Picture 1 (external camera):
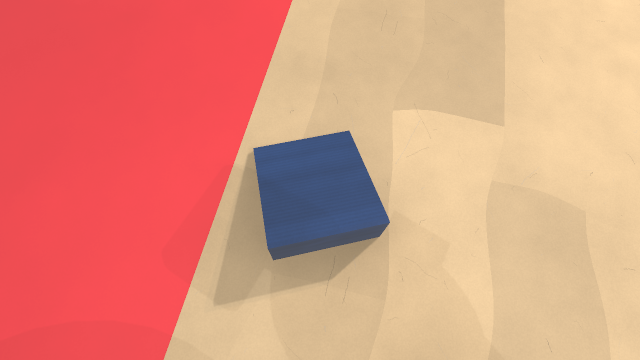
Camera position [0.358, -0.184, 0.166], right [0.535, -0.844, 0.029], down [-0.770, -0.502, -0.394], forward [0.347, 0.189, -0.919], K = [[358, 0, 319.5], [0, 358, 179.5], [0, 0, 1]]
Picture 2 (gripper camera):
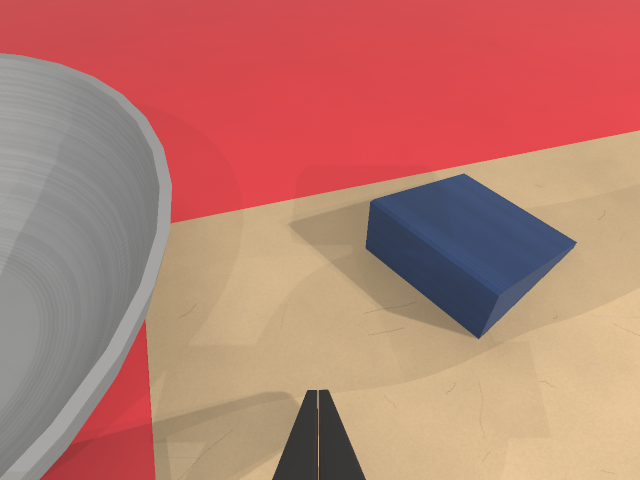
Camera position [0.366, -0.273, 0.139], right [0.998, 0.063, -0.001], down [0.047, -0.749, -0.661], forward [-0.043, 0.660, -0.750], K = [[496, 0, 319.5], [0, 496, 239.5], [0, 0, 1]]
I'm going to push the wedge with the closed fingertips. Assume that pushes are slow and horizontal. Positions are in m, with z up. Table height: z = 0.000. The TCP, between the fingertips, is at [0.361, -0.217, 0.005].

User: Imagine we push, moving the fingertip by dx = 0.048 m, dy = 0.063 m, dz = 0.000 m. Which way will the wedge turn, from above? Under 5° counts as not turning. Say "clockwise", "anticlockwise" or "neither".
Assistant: neither
